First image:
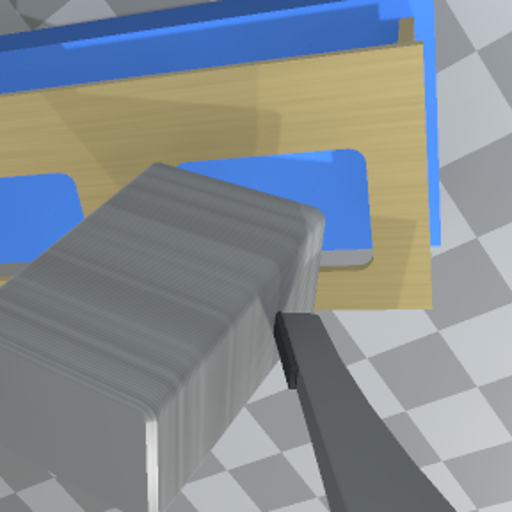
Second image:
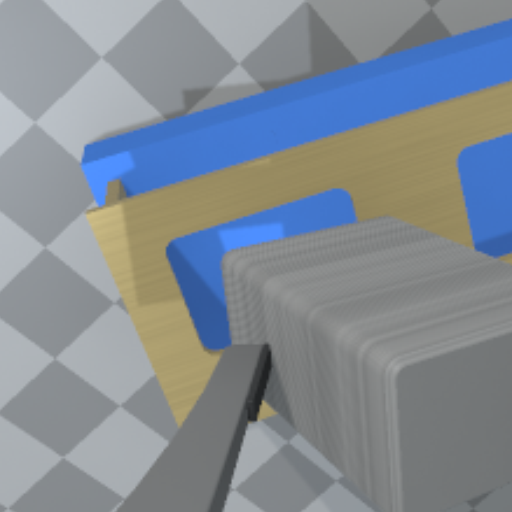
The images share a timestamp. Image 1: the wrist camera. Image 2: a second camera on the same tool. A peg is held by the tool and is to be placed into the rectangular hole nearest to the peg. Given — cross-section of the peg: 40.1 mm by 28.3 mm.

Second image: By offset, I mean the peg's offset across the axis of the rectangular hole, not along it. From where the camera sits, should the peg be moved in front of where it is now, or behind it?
in front
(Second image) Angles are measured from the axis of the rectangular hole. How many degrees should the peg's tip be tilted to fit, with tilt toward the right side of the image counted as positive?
18°
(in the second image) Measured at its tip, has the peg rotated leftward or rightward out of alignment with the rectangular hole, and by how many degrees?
Leftward, 18°
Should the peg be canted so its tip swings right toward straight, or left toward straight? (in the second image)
Right
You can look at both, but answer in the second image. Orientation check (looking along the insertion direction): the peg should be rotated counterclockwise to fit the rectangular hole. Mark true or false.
True
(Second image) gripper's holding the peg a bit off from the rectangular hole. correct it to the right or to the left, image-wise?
to the left
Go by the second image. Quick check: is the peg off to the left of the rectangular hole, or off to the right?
It's off to the right.
